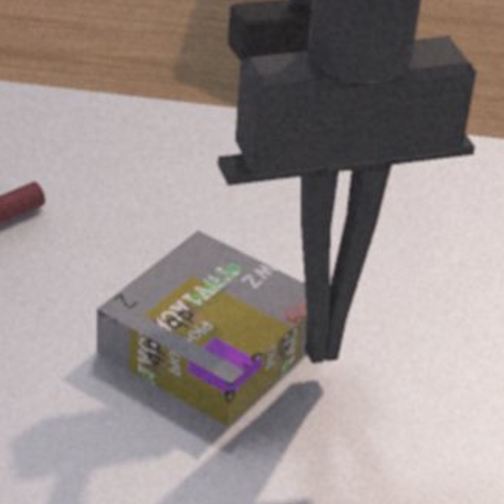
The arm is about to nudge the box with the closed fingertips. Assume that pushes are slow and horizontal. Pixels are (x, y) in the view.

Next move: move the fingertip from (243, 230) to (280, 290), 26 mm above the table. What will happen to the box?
It slides, and turns clockwise by about 20° (seen from above).
